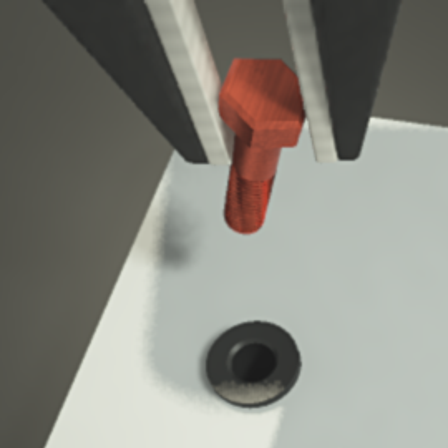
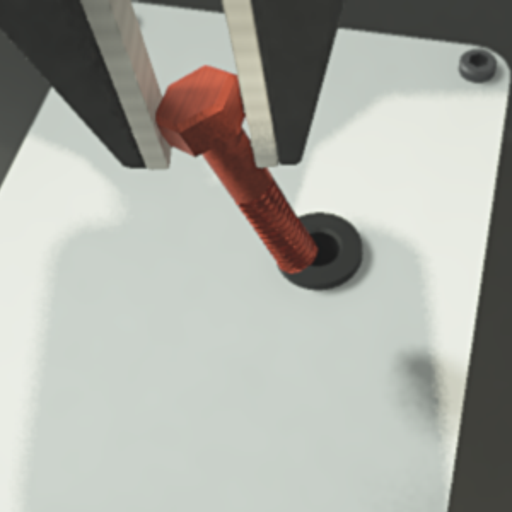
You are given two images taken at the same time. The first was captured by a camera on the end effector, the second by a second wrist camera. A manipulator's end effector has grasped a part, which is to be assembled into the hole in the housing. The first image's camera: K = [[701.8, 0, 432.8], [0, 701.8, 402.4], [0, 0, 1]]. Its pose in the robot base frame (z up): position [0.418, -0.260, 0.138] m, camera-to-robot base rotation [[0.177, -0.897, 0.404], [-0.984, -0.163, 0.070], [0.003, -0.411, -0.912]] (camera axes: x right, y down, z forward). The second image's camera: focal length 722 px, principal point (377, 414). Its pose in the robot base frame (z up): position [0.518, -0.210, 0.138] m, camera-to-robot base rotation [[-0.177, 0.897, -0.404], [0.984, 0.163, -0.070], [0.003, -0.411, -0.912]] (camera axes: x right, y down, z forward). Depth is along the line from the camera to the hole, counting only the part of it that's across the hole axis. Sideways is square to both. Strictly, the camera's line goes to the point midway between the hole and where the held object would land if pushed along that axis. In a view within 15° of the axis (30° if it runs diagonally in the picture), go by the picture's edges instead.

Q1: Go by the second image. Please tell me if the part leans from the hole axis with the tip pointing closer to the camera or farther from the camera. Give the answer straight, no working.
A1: closer
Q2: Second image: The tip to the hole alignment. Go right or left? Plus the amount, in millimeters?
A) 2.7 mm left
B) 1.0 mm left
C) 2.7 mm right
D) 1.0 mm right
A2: C
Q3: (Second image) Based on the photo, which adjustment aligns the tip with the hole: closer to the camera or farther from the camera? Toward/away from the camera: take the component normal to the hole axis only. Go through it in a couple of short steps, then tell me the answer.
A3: The second image: tip at (298, 257), hole at (318, 246)
The first image: tip at (243, 217), hole at (252, 360)
Let g be the gap along the axis, d the offset away from the second image's camera, and s the offset to the right in the second image
s ≈ -2.7 mm
In the second image it looks -0.9 mm out along the axis: 0.61 g + 0.79 d + 0.02 s = -0.9
In the first image it looks 16.1 mm out along the axis: 0.51 g - 0.81 d + 0.3 s = 16.1
Solving: g = 14.1 mm, d = -12.0 mm
=> farther
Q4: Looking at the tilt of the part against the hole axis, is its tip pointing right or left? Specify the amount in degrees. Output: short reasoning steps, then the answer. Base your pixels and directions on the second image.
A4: Tip at (298, 257)
20 mm back along its center line: (207, 117)
If it were straight, that would be at (276, 123)
The difference has a component of 70.3 px left
At about 10.89 px/mm, that's 70.3 / 10.89 = 6.5 mm
Its rear end leans asin(6.5 / 20) = 19° that way, so its tip points right
=> right, 19°
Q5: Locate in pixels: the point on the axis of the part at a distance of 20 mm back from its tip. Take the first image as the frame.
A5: (264, 109)
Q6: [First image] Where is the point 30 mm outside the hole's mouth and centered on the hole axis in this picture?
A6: (178, 213)
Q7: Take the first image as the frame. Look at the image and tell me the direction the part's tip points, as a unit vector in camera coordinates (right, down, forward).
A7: [-0.34, 0.29, 0.89]
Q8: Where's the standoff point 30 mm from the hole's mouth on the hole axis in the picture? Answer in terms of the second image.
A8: (297, 66)
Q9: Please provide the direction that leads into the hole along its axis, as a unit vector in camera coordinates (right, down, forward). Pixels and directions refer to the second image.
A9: [0.00, 0.41, 0.91]
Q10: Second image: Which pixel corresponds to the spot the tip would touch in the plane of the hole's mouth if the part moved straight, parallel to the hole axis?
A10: (308, 321)
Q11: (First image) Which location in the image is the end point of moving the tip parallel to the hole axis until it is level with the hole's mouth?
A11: (268, 283)
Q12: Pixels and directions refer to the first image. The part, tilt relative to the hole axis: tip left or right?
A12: left
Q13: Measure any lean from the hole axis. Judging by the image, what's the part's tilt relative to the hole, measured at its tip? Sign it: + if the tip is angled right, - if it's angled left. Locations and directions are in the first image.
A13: -15°
